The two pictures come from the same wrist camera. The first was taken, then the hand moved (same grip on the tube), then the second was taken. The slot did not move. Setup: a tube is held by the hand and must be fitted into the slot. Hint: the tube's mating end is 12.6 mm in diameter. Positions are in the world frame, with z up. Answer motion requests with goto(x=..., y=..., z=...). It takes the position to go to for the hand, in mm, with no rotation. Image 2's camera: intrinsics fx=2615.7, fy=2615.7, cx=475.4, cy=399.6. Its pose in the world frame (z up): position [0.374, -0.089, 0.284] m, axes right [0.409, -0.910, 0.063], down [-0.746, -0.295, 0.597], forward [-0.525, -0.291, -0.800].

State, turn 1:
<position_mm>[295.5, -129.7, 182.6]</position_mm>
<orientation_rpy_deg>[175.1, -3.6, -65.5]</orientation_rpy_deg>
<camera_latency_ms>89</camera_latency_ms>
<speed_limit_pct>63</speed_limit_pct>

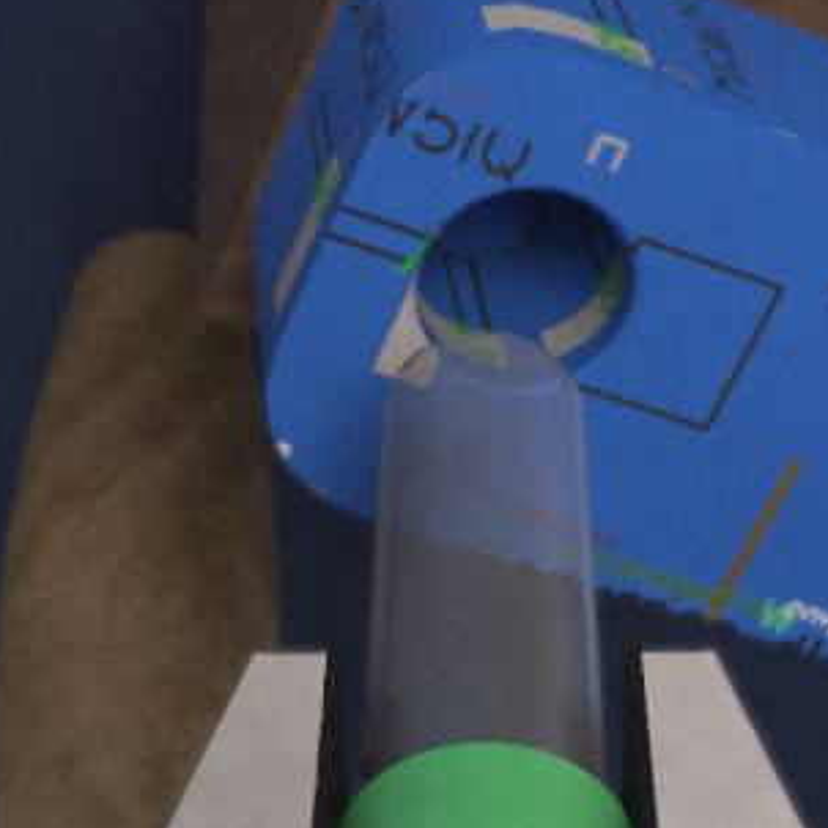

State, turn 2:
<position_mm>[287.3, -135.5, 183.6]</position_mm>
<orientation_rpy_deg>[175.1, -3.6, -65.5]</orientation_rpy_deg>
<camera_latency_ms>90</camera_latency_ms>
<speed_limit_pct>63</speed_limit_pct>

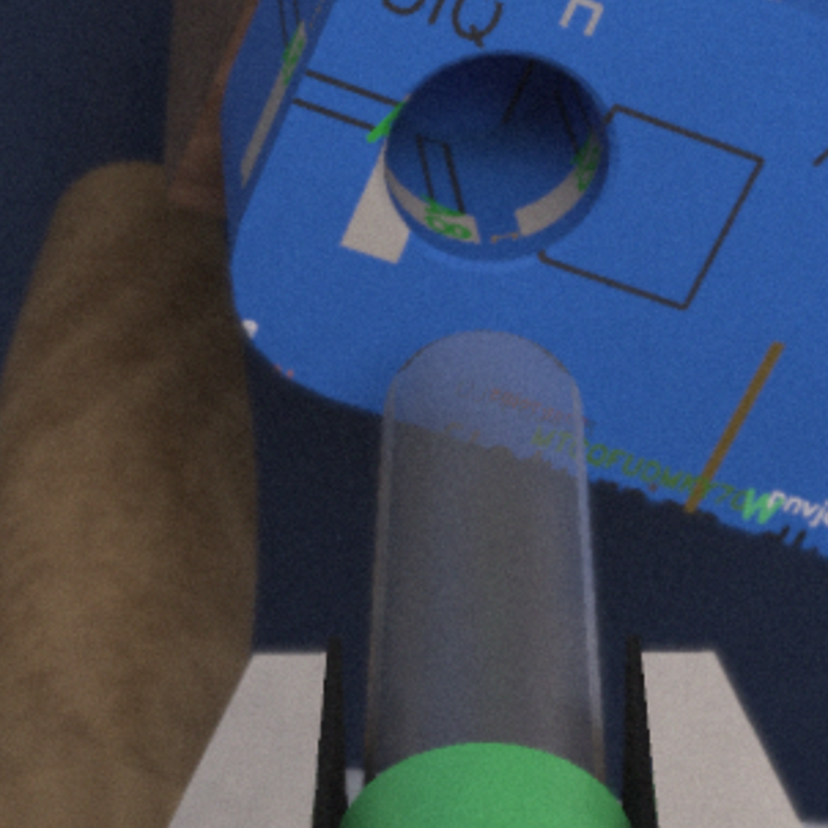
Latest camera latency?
90 ms

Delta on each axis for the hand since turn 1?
[-8.2, -5.8, 1.0]
